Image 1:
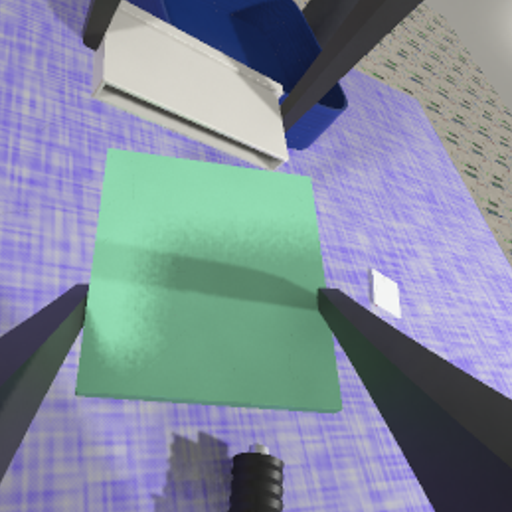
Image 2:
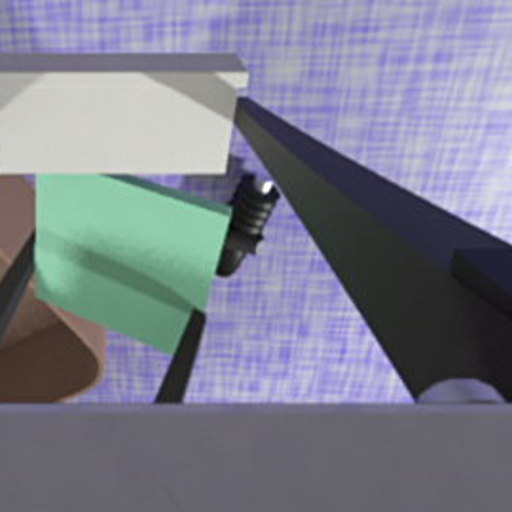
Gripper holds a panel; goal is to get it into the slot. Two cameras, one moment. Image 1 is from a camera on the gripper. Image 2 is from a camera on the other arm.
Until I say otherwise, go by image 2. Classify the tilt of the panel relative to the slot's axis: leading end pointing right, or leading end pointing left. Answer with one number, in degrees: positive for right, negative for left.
4.2
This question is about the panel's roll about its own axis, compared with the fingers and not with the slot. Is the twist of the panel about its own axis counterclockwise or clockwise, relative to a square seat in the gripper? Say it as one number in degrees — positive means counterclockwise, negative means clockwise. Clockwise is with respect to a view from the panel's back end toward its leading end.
-11.4
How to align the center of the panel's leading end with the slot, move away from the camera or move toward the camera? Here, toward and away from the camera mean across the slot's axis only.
Toward
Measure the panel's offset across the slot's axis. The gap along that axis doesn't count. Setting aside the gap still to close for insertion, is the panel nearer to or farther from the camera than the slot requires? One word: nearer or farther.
farther
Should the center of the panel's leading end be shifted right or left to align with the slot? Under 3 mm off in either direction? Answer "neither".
Left
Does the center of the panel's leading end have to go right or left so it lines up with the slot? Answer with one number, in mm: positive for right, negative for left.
-6
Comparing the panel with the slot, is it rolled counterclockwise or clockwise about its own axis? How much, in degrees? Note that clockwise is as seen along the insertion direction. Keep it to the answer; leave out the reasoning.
Counterclockwise, 22.3°
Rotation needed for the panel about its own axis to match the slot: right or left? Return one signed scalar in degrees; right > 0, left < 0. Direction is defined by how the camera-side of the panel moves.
22.3
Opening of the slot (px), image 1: (199, 132)
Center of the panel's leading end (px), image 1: (210, 167)
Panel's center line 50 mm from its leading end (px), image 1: (211, 320)
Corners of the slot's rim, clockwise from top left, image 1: (105, 83), (283, 161), (272, 170), (97, 96)
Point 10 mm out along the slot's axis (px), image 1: (200, 158)
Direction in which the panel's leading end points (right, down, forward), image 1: [0.02, -0.87, 0.50]
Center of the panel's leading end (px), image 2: (129, 178)
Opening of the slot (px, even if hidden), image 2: (109, 165)
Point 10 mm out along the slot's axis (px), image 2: (108, 191)
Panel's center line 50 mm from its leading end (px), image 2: (114, 287)
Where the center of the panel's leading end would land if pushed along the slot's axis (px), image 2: (129, 157)
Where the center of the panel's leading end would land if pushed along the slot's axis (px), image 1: (209, 146)
